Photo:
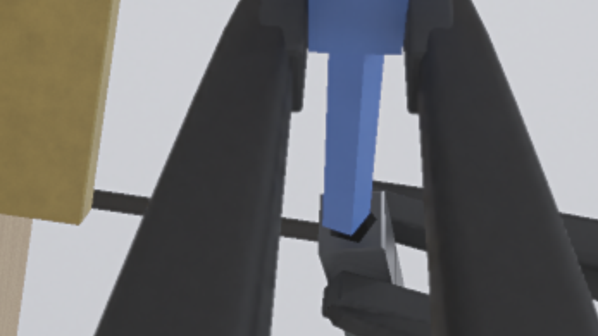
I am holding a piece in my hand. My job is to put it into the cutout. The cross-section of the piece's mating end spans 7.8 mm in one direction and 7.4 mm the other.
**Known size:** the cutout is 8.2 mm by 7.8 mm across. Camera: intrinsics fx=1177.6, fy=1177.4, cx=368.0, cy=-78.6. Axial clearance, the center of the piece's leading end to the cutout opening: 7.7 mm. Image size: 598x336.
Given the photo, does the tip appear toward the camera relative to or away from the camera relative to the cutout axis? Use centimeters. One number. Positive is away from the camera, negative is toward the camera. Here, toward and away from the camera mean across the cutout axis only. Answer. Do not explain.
-0.23
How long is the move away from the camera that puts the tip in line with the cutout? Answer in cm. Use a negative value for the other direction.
0.23
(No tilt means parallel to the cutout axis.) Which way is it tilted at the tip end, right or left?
left
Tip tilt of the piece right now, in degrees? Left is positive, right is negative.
+9°
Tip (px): (343, 212)
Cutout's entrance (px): (351, 220)
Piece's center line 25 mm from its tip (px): (348, 129)
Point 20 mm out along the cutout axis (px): (335, 160)
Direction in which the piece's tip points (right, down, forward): [-0.04, 0.66, 0.75]
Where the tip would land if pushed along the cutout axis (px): (349, 234)
